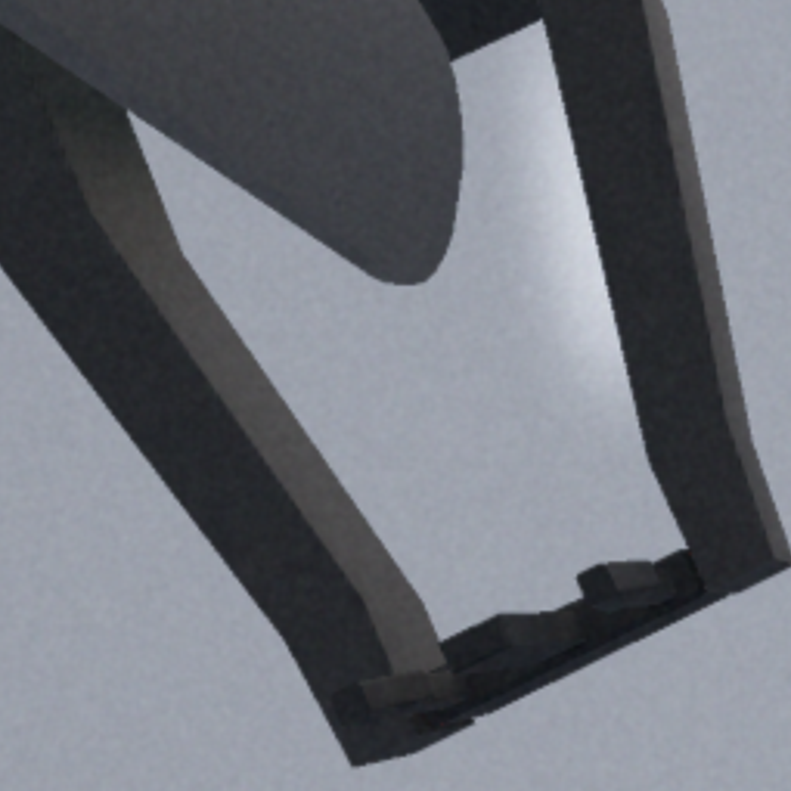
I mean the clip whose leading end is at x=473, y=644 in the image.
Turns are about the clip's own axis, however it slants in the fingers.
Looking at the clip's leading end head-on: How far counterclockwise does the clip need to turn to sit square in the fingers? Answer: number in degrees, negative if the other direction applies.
0
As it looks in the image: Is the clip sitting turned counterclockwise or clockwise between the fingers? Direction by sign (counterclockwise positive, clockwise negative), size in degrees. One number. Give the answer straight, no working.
0
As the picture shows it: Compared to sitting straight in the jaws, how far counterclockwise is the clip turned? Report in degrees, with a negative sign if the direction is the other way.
0
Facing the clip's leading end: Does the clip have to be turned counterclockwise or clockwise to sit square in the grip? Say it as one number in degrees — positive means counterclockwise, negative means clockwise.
0
